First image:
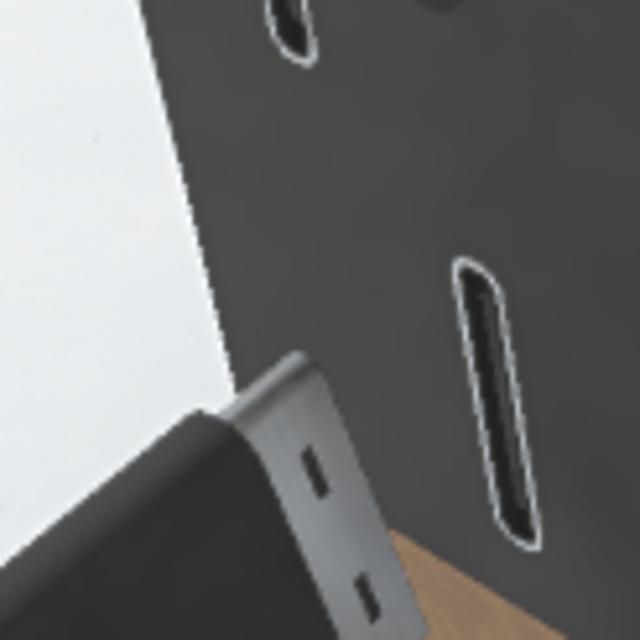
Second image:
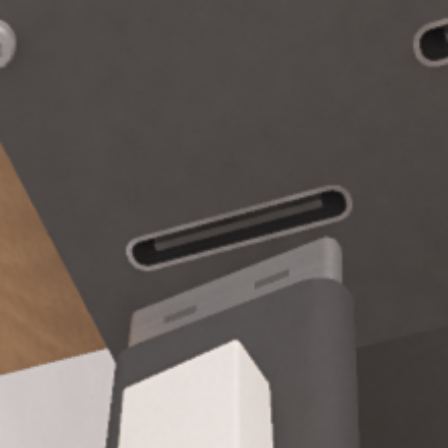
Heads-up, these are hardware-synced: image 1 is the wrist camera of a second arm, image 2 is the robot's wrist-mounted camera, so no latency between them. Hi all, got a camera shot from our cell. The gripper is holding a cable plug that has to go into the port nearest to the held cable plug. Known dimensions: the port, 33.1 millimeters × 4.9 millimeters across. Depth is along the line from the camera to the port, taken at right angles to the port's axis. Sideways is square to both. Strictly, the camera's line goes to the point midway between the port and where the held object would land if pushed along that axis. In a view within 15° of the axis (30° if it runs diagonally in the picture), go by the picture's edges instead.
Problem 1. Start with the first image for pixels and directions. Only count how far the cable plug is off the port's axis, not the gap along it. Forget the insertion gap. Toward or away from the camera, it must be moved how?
Toward the camera

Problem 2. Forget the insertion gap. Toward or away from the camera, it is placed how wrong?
Too far away from the camera

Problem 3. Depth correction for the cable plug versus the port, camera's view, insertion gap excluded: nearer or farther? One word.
nearer

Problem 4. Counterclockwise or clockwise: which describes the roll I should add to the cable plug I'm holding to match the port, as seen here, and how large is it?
Clockwise, 11°.

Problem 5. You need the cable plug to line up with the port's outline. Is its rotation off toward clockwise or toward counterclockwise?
It's off toward counterclockwise.

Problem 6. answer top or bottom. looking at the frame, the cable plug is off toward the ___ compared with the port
top

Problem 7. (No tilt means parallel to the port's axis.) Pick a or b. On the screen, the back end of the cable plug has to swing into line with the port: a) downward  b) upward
b
